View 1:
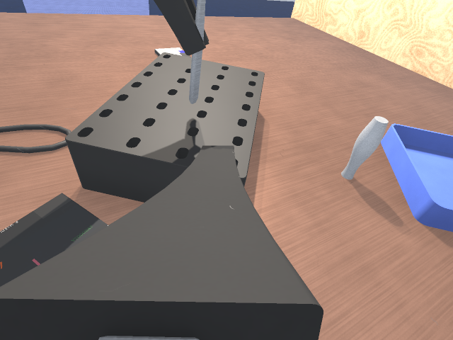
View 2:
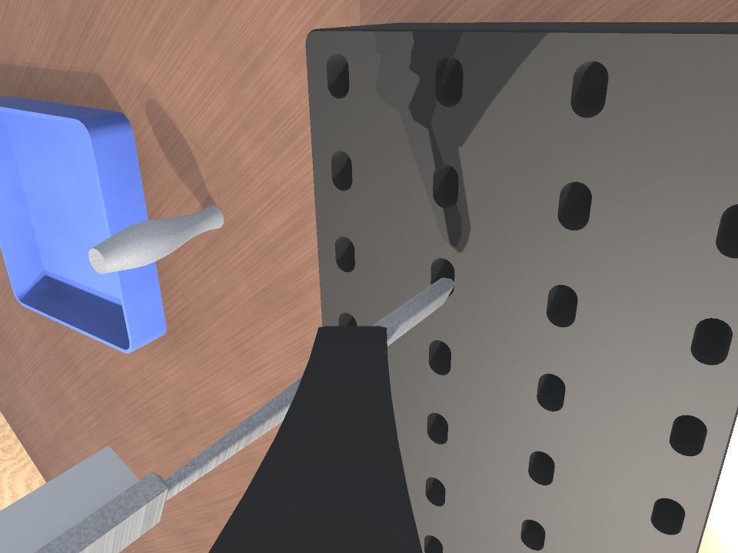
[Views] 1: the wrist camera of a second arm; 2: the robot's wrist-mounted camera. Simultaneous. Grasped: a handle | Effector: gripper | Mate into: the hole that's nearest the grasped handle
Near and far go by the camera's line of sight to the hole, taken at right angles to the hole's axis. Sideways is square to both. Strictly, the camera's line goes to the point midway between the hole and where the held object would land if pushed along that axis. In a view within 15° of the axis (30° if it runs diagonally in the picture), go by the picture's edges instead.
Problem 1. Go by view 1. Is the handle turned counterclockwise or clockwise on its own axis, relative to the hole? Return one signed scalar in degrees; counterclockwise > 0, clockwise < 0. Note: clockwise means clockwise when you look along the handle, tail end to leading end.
-25

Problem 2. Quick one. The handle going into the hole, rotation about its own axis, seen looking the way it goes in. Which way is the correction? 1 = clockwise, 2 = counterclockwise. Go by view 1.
2

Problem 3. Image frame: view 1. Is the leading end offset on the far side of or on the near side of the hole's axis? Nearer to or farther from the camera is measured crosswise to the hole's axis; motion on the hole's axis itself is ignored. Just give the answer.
near side

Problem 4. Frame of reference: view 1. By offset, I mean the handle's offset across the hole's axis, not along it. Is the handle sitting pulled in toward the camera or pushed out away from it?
Pulled in toward the camera, 2 mm.

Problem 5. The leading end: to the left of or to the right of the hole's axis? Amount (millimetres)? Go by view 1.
left, 8 mm

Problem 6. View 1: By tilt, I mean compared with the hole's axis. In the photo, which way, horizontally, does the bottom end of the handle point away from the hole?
Left

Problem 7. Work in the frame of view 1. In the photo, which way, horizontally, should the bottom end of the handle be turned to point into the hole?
Right

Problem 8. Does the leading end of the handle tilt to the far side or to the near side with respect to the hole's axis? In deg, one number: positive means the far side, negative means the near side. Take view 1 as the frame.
1

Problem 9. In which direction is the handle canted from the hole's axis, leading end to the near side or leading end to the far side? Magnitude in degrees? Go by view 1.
far side, 1°

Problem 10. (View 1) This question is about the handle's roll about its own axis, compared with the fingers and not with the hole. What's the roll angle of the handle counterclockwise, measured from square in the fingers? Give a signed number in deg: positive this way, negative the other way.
-25
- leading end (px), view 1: (193, 102)
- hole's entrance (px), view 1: (201, 114)
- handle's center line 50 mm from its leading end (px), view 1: (197, 43)
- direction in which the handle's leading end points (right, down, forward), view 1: [-0.16, 0.71, 0.68]
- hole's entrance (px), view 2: (442, 277)
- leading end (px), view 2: (448, 287)
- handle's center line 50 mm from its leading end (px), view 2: (346, 360)
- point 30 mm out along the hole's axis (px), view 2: (394, 315)
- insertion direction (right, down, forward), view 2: [0.55, -0.36, 0.76]
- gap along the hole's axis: 12 mm
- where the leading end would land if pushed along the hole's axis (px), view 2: (465, 272)
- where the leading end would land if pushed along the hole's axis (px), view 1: (192, 114)

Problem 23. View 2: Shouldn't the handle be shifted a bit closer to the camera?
No

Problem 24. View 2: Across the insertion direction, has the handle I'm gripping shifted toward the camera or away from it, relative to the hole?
It has shifted toward the camera.

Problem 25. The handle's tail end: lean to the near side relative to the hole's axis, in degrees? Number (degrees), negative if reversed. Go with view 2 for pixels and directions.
-1
